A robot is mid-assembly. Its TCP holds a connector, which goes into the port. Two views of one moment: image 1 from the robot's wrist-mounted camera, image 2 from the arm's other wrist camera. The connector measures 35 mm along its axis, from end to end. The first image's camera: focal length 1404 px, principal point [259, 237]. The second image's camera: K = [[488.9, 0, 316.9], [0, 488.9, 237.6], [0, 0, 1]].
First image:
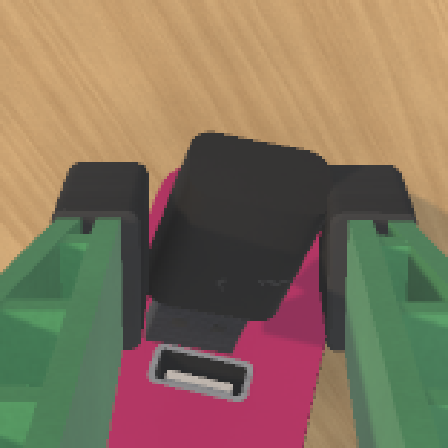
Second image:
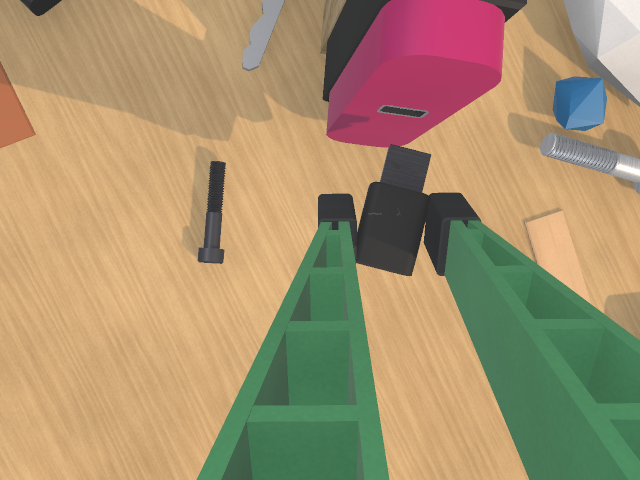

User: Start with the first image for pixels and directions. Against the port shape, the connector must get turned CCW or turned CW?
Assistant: CW
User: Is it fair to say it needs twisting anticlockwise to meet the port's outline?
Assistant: No
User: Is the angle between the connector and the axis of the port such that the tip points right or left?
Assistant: left
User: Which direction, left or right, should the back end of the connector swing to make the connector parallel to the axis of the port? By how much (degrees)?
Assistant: 10° left
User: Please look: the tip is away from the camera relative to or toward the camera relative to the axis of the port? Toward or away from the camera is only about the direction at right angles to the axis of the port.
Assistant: toward
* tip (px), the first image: [189, 334]
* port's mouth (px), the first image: [200, 372]
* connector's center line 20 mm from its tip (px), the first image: [228, 247]
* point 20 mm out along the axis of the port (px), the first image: [212, 287]
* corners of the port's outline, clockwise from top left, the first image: [161, 348], [248, 367], [240, 397], [153, 377]
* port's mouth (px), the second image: [402, 111]
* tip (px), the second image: [409, 150]
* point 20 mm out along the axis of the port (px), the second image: [398, 178]
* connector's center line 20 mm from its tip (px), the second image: [393, 217]
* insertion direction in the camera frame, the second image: [0.08, -0.99, 0.07]
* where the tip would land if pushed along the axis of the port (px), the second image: [412, 109]
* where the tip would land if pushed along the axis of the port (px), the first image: [183, 383]
